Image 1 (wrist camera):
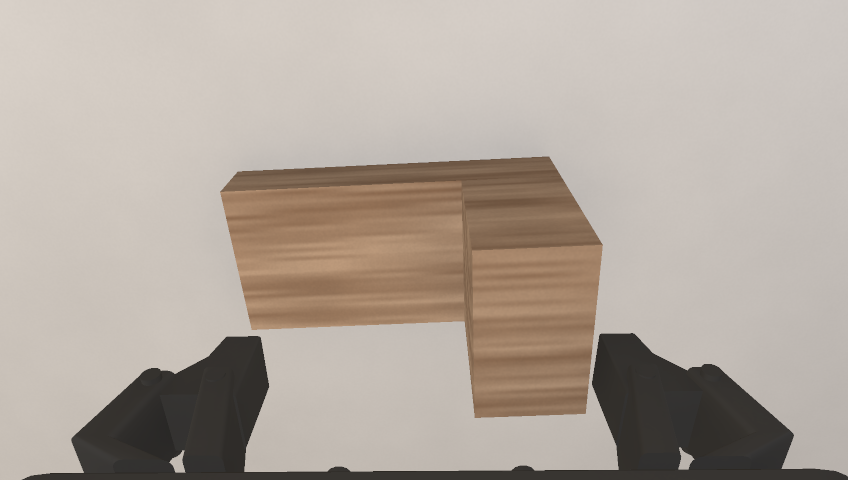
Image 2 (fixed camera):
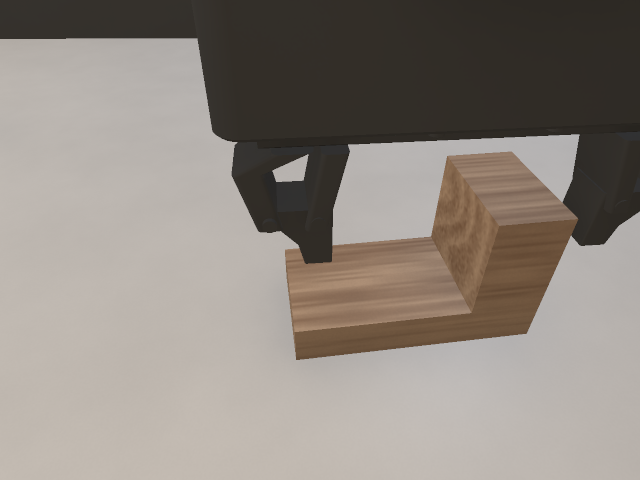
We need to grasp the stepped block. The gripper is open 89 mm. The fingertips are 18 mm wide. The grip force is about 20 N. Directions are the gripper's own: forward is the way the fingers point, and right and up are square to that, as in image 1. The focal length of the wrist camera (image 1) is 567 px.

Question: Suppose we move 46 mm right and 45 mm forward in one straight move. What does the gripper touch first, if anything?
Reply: The stepped block

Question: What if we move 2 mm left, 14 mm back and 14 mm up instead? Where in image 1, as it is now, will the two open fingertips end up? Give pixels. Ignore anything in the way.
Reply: (234, 354) and (612, 351)

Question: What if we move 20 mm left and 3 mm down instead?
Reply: (193, 370) and (520, 368)

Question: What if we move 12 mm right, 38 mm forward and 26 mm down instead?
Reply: (338, 352) and (593, 350)

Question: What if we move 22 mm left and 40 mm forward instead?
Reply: (229, 286) and (496, 284)
